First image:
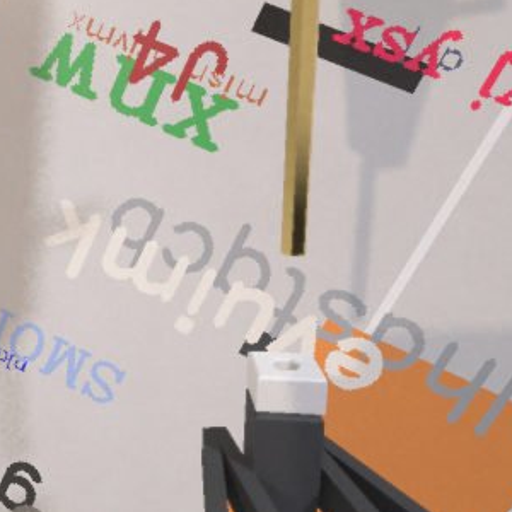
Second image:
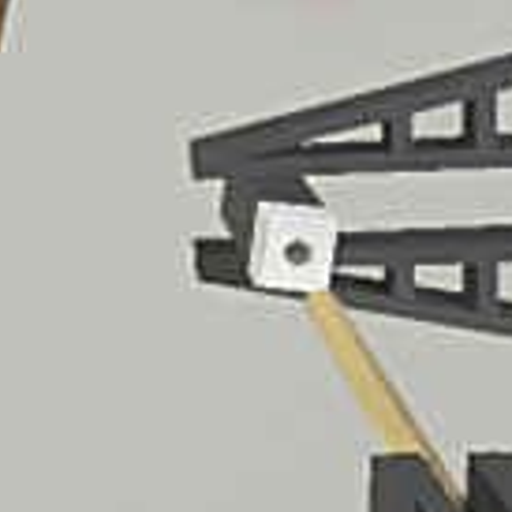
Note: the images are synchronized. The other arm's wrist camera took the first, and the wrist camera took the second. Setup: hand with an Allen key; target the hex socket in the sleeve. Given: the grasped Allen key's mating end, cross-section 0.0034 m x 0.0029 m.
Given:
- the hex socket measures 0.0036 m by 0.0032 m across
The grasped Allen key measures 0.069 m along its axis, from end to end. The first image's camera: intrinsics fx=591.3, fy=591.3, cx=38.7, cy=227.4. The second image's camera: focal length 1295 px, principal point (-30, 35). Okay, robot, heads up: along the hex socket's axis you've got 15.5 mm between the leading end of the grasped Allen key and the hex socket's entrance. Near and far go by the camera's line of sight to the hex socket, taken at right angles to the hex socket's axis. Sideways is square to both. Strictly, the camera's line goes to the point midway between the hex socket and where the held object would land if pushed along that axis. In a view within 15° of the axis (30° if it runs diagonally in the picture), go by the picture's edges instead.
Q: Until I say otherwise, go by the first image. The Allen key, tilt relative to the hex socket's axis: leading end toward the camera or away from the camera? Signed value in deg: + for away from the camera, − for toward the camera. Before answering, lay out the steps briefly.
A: If it were straight, the Allen key would be seen about 75° from end-on
It's seen about 74° from end-on
Its tail end leans 75 - 74 = 1° toward the camera, so its leading end points away from the camera
=> 1
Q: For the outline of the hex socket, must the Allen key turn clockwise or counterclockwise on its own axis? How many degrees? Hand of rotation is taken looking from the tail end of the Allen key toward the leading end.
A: Hard to tell from this view: somewhere between 13° clockwise and 17° counterclockwise. I'd look again from closer, or from another side.
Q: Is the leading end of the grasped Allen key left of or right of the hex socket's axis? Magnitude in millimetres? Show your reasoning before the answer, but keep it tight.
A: Leading end at (293, 253), hex socket at (285, 364)
Gap along the axis ≈ 15.5 mm
Pushed straight in, it lands at (286, 360)
Its miss has a component of 0.8 px right
Scale that way ≈ 7.88 px/mm
Offset = 0.8 / 7.88 = 0.1 mm
=> 0.1 mm right
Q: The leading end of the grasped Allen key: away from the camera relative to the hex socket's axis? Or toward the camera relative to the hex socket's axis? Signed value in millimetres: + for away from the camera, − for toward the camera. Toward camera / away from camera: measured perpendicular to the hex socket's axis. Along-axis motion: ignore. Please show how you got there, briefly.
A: The first image: leading end at (293, 253), hex socket at (285, 364)
The second image: leading end at (320, 302), hex socket at (297, 255)
Let g be the gap along the axis, d the offset away from the first image's camera, and s the offset to the right in the first image
s ≈ 0.1 mm
In the first image it looks 14.5 mm out along the axis: 0.91 g + 0.43 d = 14.5
In the second image it looks 5.2 mm out along the axis: 0.39 g - 0.72 d - 0.57 s = 5.2
Solving: g = 15.4 mm, d = 1.1 mm
=> 1.1
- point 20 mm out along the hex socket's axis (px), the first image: (294, 222)
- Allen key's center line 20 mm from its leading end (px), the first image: (300, 100)
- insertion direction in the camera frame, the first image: [0.04, 0.97, 0.23]
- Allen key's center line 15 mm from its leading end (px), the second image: (359, 367)
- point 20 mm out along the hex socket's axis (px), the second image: (340, 324)
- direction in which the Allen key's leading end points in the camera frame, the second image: [0.03, -0.19, 0.98]
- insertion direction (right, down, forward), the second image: [0.03, -0.18, 0.98]
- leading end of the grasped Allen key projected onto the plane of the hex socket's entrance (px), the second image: (288, 251)
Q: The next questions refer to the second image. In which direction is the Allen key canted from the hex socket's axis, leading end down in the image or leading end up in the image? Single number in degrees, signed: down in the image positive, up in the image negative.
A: -1
